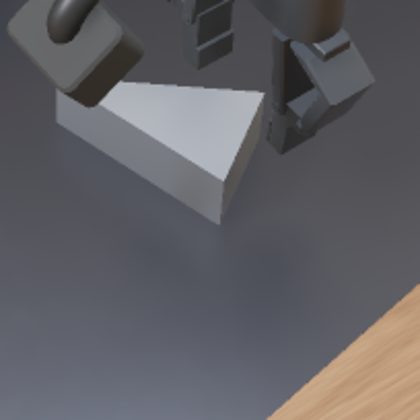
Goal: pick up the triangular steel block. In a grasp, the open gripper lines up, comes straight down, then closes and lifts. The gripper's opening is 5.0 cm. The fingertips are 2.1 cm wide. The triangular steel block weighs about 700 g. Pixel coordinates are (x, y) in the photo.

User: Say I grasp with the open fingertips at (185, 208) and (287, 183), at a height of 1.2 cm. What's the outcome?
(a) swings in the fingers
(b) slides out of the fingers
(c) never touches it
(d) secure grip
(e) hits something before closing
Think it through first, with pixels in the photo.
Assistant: Way in: clear.
The fingers overlap it by 2.2 cm from their tips.
They meet a corner or a slope.
That's too steep for friction to hold.
Answer: b
